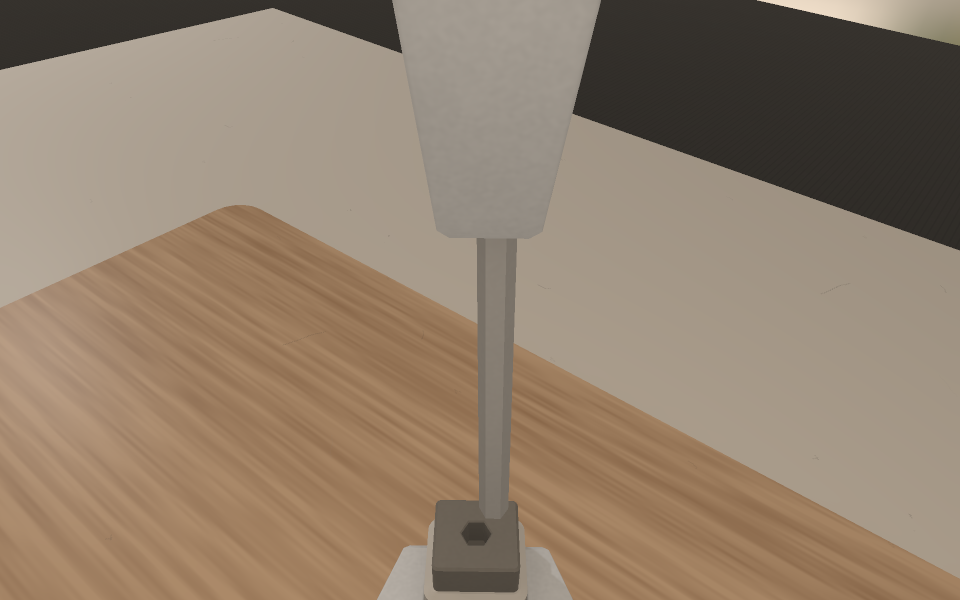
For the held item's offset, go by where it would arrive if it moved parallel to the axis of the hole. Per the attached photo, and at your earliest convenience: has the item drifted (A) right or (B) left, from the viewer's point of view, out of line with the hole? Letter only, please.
A
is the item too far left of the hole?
no
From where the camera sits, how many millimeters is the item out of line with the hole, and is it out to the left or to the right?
2.6 mm, to the right
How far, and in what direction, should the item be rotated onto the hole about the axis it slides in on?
3.6 degrees counterclockwise
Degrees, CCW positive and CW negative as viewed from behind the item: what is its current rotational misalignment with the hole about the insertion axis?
-3.6°
